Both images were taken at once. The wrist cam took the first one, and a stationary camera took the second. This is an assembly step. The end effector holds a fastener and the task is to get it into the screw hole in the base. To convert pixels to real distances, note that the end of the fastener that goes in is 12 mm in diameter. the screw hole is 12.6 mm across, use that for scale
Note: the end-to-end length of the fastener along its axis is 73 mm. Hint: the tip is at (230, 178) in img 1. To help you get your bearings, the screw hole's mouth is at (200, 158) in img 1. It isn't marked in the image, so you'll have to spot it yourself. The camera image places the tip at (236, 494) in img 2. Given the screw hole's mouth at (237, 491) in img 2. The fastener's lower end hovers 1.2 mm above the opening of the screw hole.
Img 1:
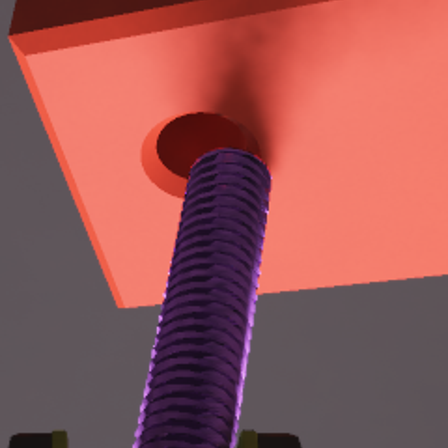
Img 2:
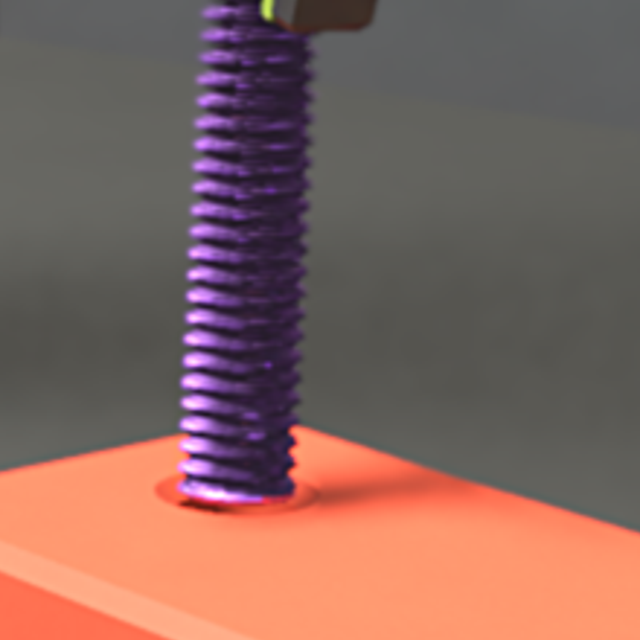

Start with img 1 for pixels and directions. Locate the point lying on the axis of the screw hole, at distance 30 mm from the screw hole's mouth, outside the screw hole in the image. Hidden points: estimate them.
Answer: (183, 327)
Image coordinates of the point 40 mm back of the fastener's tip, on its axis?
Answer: (192, 399)
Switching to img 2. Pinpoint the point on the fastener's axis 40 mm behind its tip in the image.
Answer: (258, 88)
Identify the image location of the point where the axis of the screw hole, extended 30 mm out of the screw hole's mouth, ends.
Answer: (245, 197)
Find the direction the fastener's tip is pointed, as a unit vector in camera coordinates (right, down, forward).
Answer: [-0.04, 0.99, 0.17]
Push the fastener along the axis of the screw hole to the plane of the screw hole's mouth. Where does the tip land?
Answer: (236, 506)
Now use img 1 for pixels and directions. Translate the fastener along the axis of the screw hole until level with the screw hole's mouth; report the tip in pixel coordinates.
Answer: (230, 172)
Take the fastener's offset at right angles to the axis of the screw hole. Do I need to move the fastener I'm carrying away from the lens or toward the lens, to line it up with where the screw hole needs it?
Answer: I need to move it toward the lens.
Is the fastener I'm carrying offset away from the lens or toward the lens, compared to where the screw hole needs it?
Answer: It's offset away from the lens.
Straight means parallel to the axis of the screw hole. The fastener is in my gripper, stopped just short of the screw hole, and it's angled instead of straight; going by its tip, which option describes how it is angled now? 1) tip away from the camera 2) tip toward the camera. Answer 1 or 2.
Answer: 1
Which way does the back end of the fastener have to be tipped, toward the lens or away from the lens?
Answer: Away from the lens
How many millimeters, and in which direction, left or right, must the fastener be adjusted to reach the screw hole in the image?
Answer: 4.4 mm, left
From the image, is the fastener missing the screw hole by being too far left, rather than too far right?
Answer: No
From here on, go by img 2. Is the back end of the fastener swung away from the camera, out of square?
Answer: Yes
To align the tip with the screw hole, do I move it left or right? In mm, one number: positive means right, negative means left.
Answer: 0.0
